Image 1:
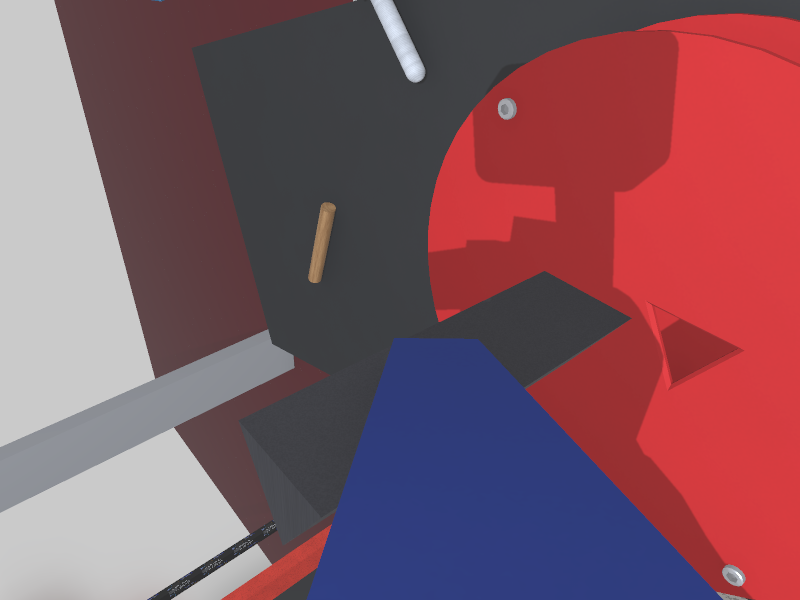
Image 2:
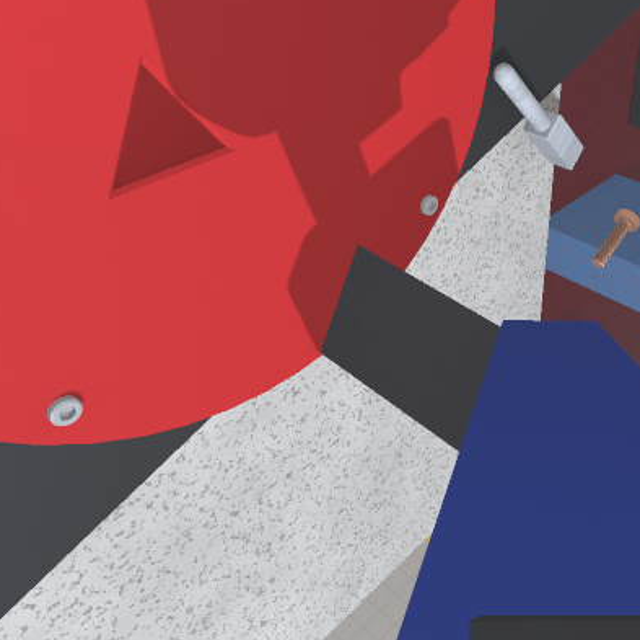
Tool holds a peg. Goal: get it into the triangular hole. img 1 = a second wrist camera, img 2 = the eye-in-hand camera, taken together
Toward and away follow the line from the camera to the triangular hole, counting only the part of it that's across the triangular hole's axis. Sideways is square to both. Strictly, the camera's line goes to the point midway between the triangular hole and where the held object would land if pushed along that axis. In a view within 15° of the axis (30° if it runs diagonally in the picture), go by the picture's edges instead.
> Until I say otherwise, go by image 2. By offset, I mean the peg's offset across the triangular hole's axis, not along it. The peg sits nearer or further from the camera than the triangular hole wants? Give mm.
Further, 24 mm.
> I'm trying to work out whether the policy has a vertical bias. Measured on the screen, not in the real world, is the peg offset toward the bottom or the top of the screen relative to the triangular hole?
Bottom
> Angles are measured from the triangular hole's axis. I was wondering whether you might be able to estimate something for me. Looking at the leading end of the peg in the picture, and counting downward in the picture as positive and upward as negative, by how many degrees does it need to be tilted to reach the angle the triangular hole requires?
+2°
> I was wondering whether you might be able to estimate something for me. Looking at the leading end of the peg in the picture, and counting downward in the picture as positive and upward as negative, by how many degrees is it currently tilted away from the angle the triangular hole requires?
-2°
